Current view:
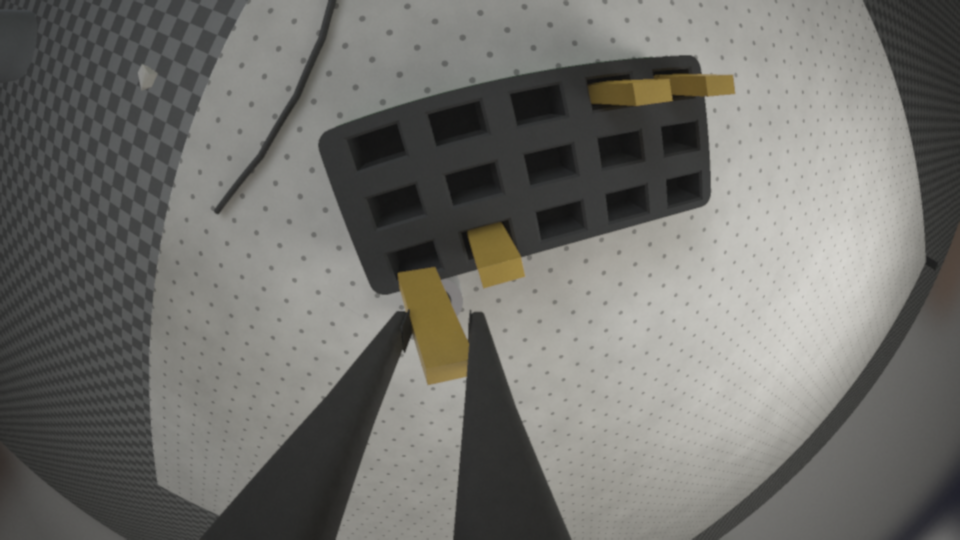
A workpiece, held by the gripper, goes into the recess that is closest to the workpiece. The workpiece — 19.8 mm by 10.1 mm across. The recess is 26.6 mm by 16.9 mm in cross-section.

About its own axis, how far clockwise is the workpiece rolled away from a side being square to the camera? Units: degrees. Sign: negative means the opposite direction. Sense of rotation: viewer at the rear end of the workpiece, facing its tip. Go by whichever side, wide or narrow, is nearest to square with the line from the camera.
12
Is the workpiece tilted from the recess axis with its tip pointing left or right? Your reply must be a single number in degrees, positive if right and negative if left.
-13
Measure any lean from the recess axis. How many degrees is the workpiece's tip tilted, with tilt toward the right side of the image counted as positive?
-13°
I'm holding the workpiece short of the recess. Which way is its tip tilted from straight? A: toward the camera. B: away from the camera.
A
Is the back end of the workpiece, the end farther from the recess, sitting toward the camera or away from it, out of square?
Away from it
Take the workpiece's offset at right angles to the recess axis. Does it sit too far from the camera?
Yes.
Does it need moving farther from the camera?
No.
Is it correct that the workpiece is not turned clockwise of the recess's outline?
No
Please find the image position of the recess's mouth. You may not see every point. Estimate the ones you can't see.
(414, 262)
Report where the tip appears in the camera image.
(417, 278)
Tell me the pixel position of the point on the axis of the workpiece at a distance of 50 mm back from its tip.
(440, 341)
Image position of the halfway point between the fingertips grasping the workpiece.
(440, 322)
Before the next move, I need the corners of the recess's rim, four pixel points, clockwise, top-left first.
(386, 255), (433, 241), (441, 268), (396, 281)
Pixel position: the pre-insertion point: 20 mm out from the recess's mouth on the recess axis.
(412, 278)
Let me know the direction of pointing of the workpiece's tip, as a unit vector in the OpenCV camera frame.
[-0.32, -0.52, 0.79]
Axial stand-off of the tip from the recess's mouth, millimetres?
9.9 mm
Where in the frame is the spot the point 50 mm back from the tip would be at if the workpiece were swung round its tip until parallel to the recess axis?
(414, 331)
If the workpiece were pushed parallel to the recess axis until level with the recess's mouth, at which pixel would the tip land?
(417, 270)
